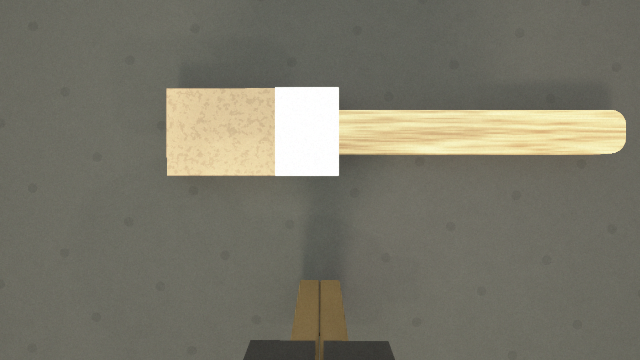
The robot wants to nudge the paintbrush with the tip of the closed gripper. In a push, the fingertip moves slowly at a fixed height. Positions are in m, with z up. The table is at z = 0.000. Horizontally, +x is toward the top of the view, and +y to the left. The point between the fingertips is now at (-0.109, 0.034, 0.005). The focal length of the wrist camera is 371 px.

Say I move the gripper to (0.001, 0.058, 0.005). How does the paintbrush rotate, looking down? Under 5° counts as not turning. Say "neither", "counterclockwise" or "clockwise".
clockwise
